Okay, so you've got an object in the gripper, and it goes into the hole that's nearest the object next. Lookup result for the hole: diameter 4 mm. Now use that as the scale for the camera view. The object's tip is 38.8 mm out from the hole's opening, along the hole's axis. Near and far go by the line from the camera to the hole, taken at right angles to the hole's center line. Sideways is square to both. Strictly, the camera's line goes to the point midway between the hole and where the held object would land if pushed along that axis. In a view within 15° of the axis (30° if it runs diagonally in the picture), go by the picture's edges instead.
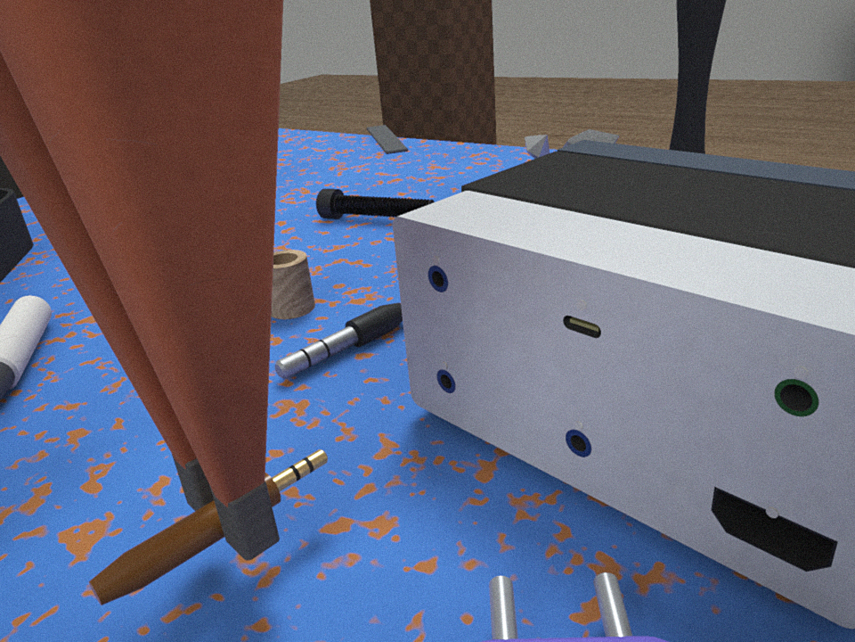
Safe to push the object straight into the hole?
Yes. It's lined up and straight, so guide it straight in.
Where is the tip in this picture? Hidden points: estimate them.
(324, 455)
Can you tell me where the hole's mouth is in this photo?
(446, 381)
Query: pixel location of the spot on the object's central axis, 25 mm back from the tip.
(224, 515)
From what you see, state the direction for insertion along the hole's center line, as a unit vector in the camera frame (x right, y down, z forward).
[0.71, -0.37, 0.59]
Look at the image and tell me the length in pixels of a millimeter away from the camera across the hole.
2.3
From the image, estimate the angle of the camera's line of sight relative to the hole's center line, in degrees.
54°
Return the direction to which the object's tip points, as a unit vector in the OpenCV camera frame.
[0.72, -0.37, 0.59]
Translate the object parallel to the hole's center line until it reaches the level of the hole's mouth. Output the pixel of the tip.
(445, 381)
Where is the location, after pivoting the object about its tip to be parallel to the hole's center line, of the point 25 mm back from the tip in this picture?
(224, 515)
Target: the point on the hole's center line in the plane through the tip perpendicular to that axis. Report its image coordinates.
(324, 455)
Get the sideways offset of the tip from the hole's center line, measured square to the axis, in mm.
0.2 mm
